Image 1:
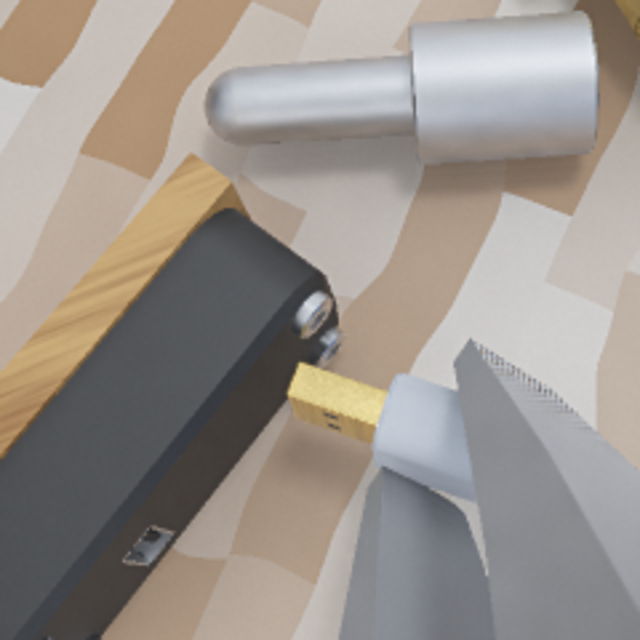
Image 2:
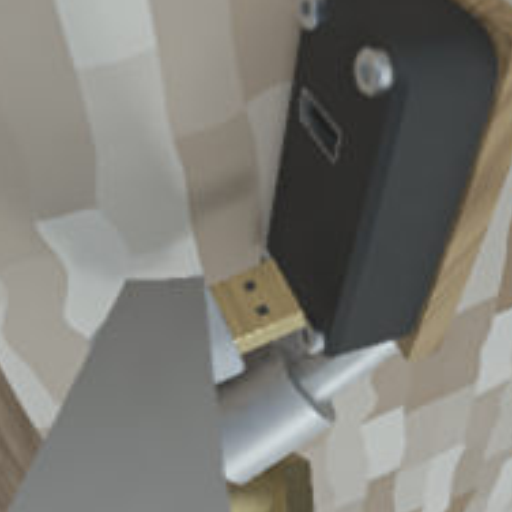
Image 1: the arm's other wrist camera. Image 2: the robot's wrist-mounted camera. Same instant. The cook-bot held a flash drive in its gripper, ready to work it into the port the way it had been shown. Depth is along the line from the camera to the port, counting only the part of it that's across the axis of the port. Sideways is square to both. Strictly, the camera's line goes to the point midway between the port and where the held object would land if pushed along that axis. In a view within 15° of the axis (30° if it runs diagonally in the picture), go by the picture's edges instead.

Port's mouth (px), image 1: (149, 546)
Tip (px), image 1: (296, 390)
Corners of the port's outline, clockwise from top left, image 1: (149, 527), (173, 534), (149, 563), (123, 560)
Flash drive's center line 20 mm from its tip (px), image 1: (446, 441)
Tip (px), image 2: (289, 291)
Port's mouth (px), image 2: (318, 124)
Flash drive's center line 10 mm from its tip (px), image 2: (234, 315)
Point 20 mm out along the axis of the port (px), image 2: (195, 141)
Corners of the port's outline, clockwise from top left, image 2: (304, 89), (339, 134), (334, 160), (299, 115)
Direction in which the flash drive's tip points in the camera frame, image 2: [0.91, -0.37, 0.18]
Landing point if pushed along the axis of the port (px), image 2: (314, 285)
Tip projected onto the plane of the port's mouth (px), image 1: (269, 369)
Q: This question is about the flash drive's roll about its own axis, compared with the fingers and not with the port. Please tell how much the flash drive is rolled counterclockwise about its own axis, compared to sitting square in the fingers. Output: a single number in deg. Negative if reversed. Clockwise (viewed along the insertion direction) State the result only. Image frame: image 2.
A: -27
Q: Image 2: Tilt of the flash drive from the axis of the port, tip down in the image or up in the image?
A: Up
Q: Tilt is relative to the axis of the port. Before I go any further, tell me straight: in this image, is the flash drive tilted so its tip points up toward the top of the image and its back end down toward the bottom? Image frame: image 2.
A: Yes
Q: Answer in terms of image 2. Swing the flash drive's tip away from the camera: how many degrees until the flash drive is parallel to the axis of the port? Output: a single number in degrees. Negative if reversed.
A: 13
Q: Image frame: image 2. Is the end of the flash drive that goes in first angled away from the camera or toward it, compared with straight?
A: toward
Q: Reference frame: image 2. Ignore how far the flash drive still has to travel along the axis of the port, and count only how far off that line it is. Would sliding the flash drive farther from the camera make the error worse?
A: Yes
